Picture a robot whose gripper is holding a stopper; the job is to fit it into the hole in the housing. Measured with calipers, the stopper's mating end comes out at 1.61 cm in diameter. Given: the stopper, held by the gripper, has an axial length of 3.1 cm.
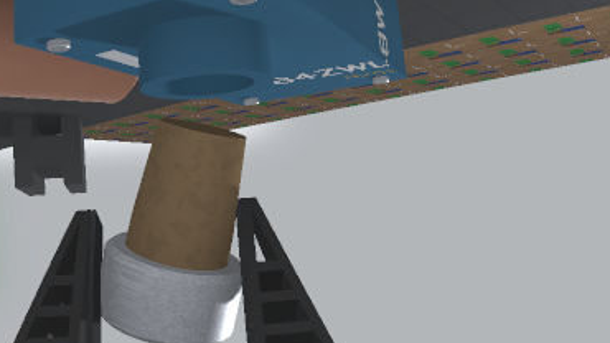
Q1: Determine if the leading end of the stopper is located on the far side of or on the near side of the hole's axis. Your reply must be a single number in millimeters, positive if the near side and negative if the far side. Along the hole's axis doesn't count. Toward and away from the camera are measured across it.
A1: 13.4

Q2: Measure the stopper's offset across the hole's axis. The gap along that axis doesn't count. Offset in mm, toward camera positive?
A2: 13.4 mm

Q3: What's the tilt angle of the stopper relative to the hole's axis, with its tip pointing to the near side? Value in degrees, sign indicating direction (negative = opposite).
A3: 14

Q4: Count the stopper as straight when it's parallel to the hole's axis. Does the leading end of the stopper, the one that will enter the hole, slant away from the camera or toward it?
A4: toward

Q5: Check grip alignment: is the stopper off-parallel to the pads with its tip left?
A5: No

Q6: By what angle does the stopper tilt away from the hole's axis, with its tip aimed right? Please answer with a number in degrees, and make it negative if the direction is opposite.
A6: 16

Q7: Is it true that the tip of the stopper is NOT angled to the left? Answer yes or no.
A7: yes
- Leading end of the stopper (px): [202, 127]
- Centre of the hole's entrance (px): [207, 85]
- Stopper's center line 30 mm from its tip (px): [164, 311]
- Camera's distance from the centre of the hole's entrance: 11.7 cm
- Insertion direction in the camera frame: [-0.08, -0.99, 0.11]
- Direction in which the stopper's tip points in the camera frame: [0.22, -0.97, -0.11]

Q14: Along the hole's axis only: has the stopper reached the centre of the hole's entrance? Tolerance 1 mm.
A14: No
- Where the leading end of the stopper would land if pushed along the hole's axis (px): [198, 67]
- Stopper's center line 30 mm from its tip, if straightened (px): [219, 327]
